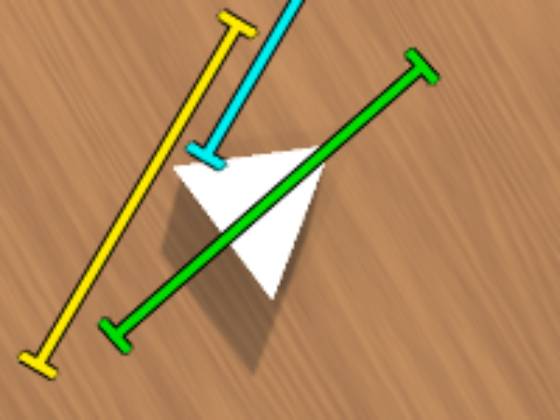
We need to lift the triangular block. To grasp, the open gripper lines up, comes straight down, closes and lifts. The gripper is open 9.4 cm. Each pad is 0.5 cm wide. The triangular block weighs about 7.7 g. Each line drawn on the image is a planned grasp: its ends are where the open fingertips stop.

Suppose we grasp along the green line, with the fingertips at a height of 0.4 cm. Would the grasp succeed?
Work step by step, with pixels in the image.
Open fingertips: (115, 336) and (422, 66)
Way in: clear.
The fingers overlap it by 1.2 cm from their tips.
Width at the pads: 3.0 cm
Once gripped, the pads press on it head-on.
Weight: about 7.7 g
Center of mass: (259, 207), 0.7 cm horizontally from the middle of where it's gripped
The pads can hold that.
Answer: Yes.
